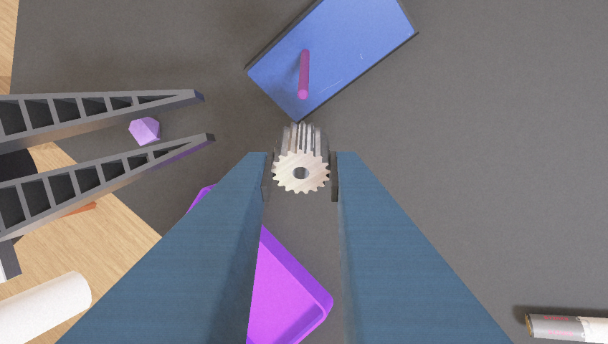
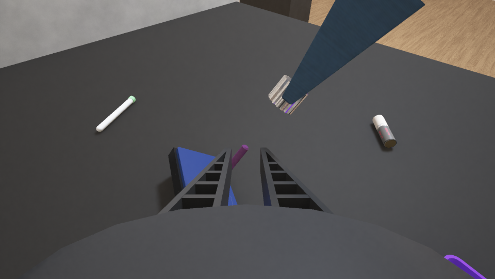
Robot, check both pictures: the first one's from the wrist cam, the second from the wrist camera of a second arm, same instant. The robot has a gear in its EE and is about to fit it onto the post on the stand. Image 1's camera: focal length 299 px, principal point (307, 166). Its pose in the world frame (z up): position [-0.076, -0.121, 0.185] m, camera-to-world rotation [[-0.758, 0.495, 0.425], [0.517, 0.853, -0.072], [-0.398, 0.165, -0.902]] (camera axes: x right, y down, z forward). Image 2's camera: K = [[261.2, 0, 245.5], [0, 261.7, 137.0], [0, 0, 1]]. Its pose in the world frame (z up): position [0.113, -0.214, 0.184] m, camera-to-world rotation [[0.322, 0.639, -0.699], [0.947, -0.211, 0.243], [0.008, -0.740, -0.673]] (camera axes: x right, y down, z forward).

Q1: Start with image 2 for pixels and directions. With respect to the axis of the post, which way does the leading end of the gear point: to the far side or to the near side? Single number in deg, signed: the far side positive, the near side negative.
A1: +1
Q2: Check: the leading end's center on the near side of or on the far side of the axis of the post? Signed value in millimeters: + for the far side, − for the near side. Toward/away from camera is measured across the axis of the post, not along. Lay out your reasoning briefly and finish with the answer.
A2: Image 2: leading end at (279, 104), post at (246, 146)
Image 1: leading end at (302, 143), post at (302, 95)
Let g be the gap along the axis, d the offset away from image 2's camera, and s the offset to the right in image 2
s ≈ 0.2 mm
In image 2 it looks 39.2 mm out along the axis: 0.91 g + 0.42 d = 39.2
In image 1 it looks 1.2 mm across the axis (right is positive): 1.0 d + 0.05 s = 1.2
Solving: g = 42.5 mm, d = 1.2 mm
Answer: +1.2
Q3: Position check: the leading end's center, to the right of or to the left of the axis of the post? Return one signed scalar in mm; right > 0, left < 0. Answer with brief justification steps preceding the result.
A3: Leading end at (279, 104), post at (246, 146)
Gap along the axis ≈ 42.7 mm
Pushed straight on, it lands at (246, 146)
Its miss has a component of 0.2 px right
Scale that way ≈ 1.26 px/mm
Offset = 0.2 / 1.26 = 0.2 mm
Answer: +0.2
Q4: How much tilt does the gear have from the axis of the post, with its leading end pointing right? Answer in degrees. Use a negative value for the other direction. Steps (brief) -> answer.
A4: Leading end at (279, 104)
10 mm back along its center line: (288, 93)
If it were straight, that would be at (288, 93)
The difference has a component of 0.3 px right
At about 1.4 px/mm, that's 0.3 / 1.4 = 0.2 mm
Its back end leans asin(0.2 / 10) = 1° that way, so its leading end points left
Answer: -1
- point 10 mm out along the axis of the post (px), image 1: (302, 104)
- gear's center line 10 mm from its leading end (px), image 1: (301, 158)
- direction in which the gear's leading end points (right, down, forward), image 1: [0.03, -0.66, 0.75]
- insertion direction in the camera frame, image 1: [0.02, -0.64, 0.77]
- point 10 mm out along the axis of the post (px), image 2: (253, 137)
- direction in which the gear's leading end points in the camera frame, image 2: [-0.58, 0.70, 0.41]
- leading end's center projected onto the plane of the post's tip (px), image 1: (305, 96)
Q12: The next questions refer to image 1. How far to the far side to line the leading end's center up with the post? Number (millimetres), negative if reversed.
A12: -0.1
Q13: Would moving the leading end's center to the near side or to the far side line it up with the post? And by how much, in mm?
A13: 0.1 mm to the near side
